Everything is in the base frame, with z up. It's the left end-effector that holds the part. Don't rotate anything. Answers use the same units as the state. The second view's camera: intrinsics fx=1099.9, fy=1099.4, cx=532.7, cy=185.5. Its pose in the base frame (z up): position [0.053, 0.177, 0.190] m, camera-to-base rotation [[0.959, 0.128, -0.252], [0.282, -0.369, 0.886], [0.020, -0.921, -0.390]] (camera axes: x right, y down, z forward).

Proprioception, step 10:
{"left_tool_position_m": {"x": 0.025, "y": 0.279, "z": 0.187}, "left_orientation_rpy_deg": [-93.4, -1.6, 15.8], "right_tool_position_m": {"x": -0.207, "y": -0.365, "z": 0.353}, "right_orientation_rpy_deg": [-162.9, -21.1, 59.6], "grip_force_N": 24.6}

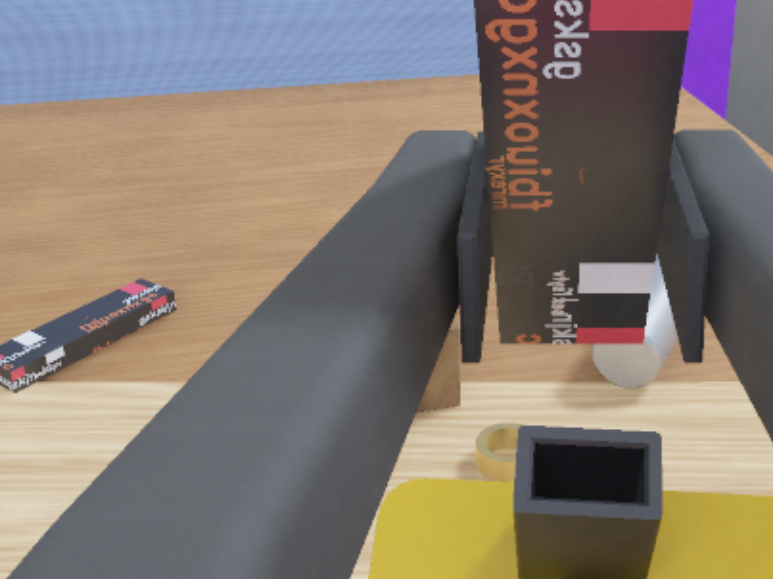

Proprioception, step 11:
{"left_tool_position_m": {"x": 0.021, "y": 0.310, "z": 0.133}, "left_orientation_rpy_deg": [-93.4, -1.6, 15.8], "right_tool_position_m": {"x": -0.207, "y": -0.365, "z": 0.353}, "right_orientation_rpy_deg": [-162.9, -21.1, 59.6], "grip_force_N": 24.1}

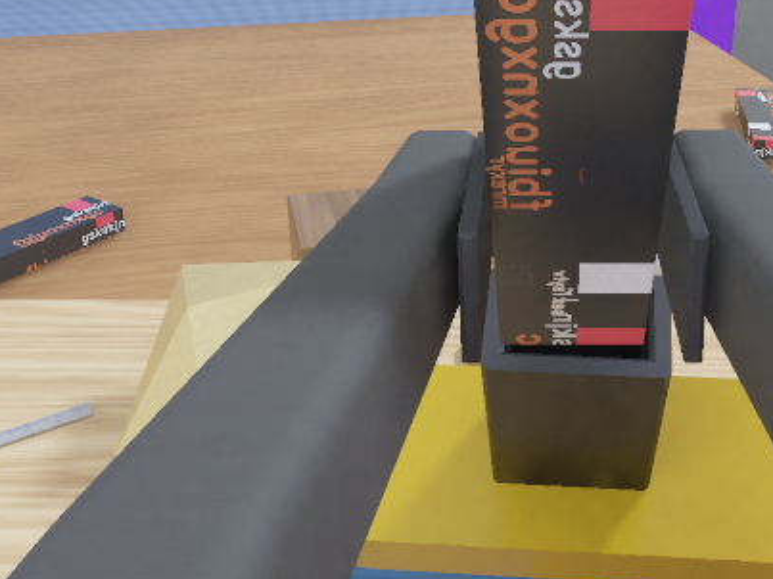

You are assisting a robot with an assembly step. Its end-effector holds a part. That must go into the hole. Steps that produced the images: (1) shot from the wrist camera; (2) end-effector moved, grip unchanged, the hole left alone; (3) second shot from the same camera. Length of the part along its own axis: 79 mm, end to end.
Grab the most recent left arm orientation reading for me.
[-93.4, -1.6, 15.8]

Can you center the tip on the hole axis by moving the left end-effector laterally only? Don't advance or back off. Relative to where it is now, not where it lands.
{"x": 0.000, "y": 0.005, "z": 0.003}

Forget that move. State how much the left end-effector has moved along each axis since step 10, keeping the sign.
{"x": -0.004, "y": 0.031, "z": -0.054}
